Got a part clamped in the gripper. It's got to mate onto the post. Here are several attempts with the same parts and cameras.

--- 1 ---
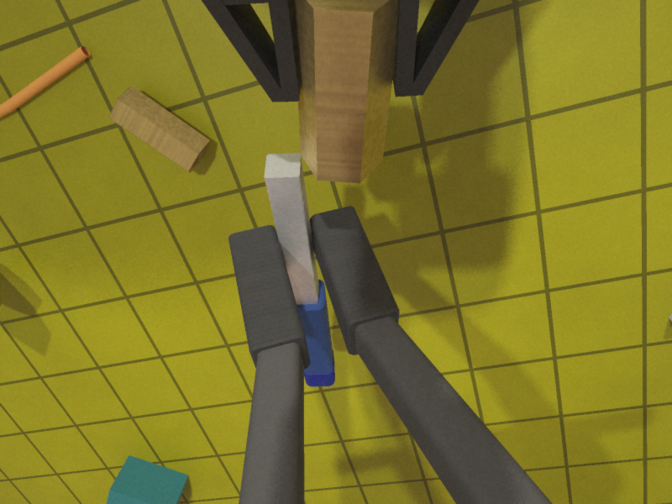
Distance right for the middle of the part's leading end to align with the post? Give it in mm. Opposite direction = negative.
-10.7
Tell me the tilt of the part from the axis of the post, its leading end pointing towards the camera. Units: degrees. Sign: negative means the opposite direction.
-1
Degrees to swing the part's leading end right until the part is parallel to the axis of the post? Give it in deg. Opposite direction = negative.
4
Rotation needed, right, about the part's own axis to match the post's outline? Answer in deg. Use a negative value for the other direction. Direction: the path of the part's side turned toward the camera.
5
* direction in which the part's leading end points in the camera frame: [-0.02, 0.60, 0.80]

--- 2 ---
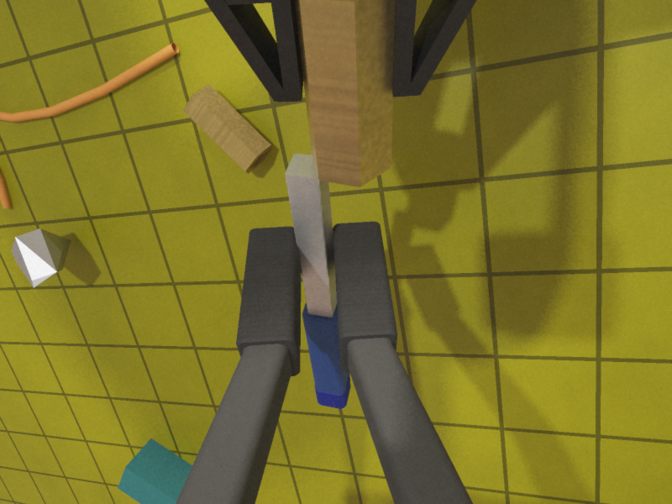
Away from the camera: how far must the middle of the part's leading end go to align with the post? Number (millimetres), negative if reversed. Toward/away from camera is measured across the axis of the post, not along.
0.8
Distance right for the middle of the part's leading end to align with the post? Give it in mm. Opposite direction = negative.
-8.0
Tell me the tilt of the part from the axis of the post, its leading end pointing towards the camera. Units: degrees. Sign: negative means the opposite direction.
1
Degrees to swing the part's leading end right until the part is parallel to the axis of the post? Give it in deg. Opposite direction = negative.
0
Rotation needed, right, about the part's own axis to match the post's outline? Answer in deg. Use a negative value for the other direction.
6
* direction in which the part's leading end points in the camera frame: [0.06, 0.68, 0.73]

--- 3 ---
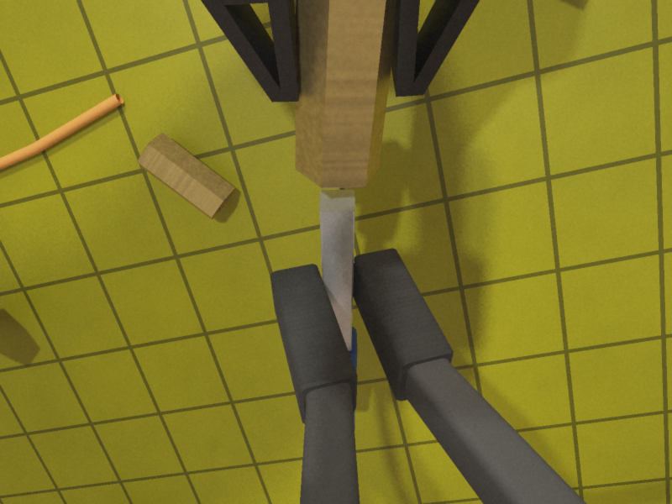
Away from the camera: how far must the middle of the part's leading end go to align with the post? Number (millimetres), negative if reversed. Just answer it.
-1.5
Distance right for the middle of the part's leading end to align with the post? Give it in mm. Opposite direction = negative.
-0.1
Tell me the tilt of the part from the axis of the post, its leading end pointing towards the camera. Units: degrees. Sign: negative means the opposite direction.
6
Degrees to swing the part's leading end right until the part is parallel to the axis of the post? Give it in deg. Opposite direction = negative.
4
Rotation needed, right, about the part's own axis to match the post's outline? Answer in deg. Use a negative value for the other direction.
-9
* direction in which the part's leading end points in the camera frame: [-0.06, 0.78, 0.63]

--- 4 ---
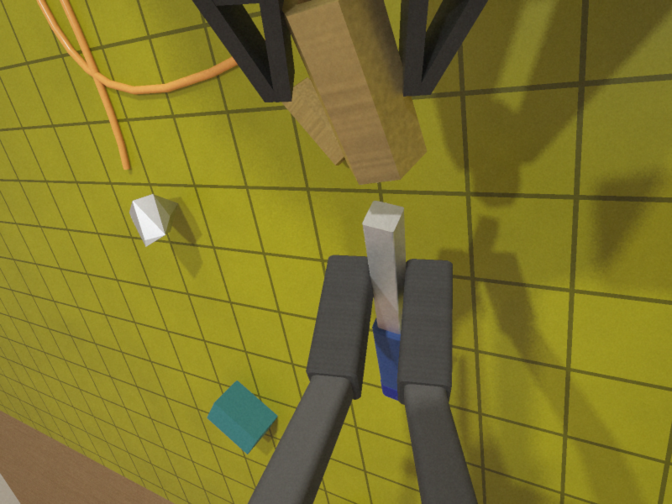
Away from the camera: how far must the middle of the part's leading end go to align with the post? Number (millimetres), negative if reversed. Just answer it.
-3.7
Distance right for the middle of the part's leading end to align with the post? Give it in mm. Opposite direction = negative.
-1.4
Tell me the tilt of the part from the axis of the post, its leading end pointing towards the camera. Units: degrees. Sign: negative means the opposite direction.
8
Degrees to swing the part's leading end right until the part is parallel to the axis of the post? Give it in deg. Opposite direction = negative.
-13
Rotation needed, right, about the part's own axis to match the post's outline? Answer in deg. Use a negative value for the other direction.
-12
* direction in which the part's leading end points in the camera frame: [0.35, 0.65, 0.67]

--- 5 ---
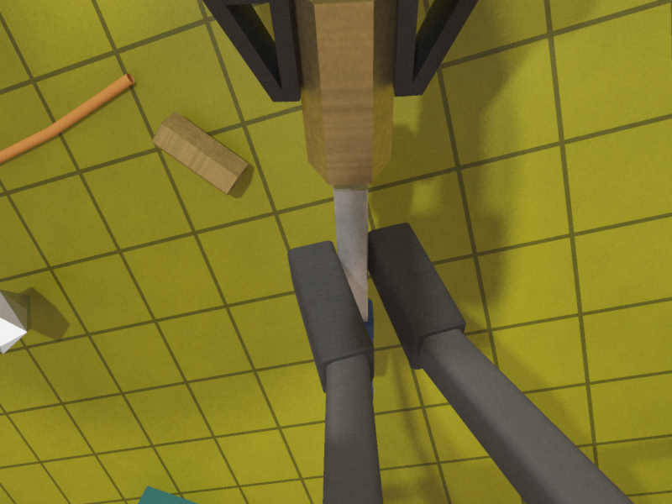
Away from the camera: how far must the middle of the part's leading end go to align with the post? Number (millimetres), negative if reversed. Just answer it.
0.0
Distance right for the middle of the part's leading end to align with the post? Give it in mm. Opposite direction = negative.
0.0
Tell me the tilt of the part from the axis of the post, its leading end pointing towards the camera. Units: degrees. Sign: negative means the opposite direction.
0
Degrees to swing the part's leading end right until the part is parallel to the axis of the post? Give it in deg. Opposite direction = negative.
0
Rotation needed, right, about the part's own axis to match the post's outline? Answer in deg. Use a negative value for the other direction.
0
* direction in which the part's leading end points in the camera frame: [0.05, 0.66, 0.75]

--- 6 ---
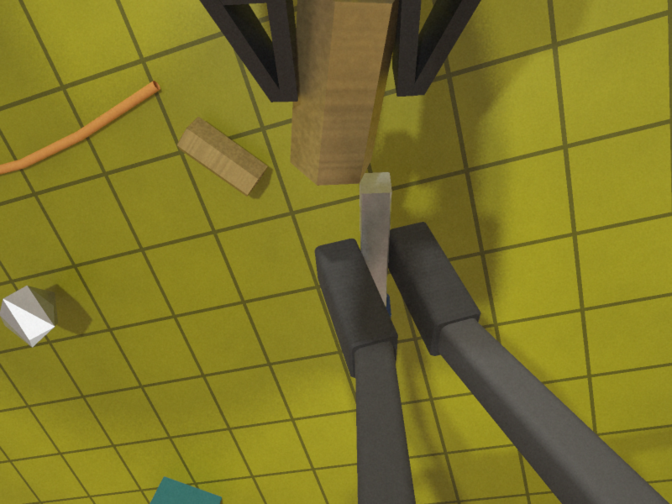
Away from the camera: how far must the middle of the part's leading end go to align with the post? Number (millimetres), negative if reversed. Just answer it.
6.9
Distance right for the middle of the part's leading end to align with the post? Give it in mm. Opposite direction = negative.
8.3
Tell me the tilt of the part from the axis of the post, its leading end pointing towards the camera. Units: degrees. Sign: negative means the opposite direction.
1
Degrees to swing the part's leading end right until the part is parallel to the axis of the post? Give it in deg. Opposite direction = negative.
9
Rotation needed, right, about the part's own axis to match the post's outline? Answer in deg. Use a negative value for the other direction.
-11
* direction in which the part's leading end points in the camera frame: [-0.11, 0.67, 0.74]
